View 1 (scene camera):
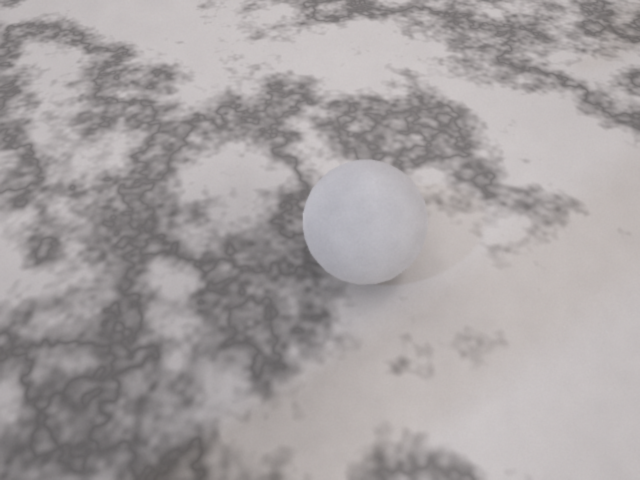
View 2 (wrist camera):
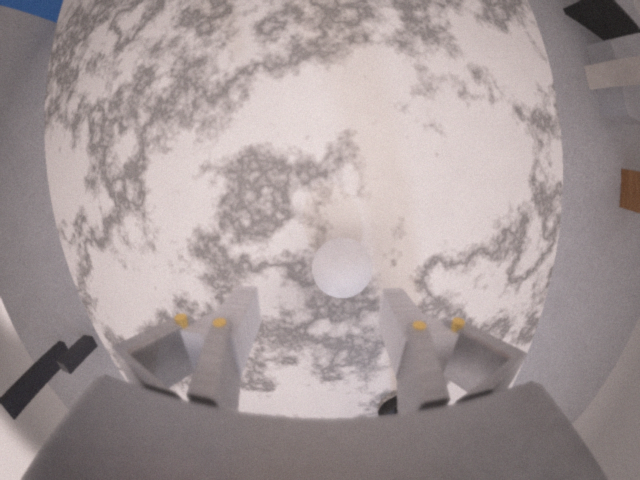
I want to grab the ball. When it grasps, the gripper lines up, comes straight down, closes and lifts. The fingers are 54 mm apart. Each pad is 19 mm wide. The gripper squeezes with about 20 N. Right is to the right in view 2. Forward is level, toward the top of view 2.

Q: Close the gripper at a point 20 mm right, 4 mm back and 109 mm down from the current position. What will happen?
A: It slips out as the fingers close.
